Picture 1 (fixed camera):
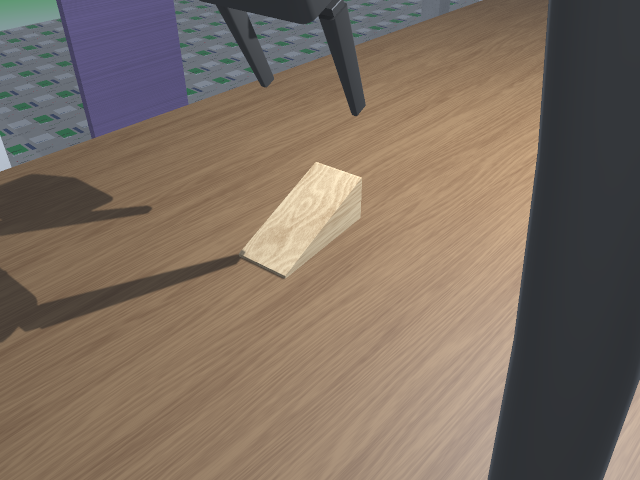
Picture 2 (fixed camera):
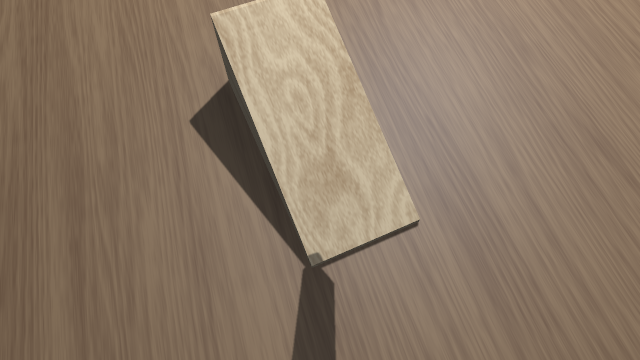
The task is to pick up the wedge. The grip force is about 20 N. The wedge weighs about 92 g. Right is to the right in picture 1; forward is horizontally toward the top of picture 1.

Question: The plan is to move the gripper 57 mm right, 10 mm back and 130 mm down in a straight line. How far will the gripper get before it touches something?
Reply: About 102 mm
